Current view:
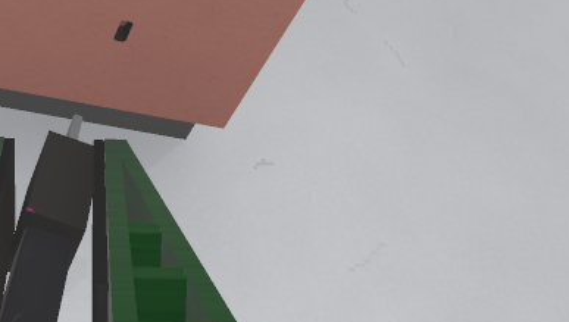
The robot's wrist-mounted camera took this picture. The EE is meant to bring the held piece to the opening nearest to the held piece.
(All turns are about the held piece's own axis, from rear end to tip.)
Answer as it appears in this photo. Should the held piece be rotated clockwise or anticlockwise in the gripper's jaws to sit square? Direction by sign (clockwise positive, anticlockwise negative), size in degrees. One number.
-17
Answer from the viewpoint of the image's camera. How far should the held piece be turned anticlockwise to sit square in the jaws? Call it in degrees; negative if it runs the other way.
17
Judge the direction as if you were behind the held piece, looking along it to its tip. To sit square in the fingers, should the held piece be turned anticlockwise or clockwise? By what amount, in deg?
Anticlockwise, 17°
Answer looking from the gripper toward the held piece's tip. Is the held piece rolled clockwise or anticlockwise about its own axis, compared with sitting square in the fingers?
Clockwise
